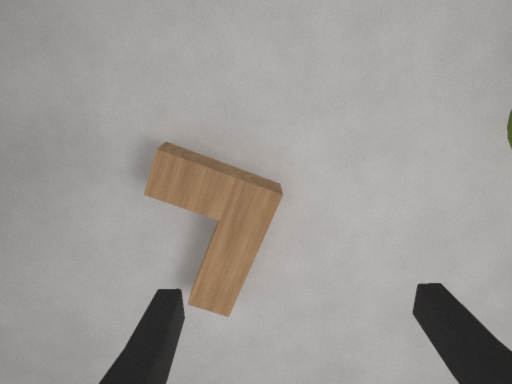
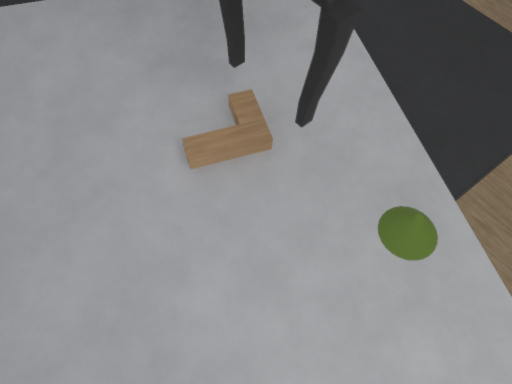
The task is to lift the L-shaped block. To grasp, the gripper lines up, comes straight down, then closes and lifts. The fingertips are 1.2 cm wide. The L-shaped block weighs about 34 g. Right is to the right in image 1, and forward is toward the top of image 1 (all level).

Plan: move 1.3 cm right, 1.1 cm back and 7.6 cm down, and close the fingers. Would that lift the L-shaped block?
No.
